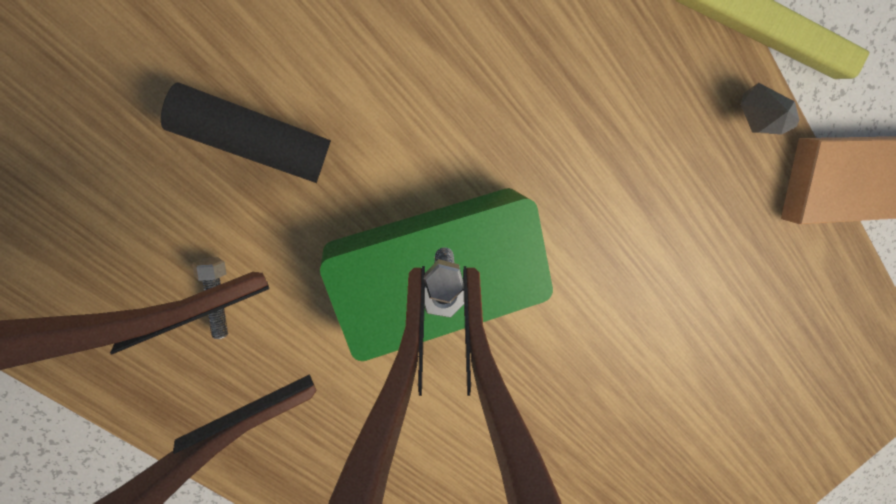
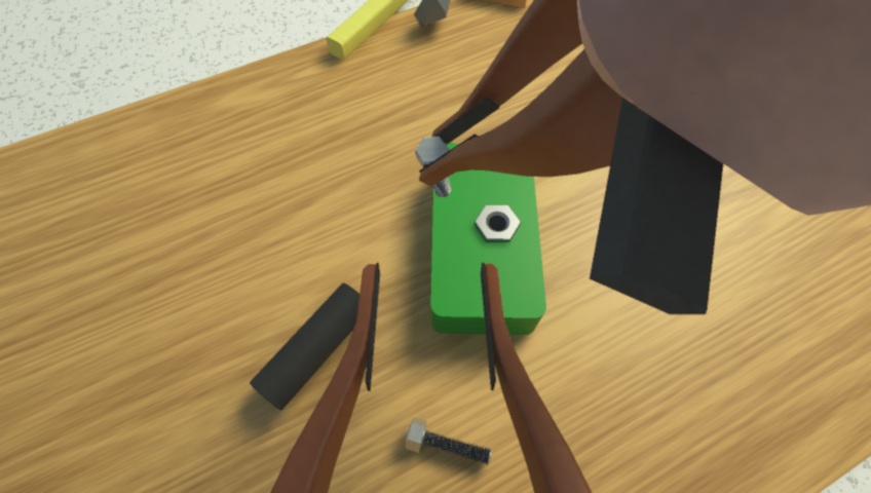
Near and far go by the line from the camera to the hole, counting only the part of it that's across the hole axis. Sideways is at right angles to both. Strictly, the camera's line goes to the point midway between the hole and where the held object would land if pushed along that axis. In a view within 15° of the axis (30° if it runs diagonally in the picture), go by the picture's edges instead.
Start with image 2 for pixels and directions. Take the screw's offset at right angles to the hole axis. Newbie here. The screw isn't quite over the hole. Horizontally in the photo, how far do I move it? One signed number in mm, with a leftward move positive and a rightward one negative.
-21.9 mm
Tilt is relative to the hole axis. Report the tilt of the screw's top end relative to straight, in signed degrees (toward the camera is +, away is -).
+10°
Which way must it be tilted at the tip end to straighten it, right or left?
left
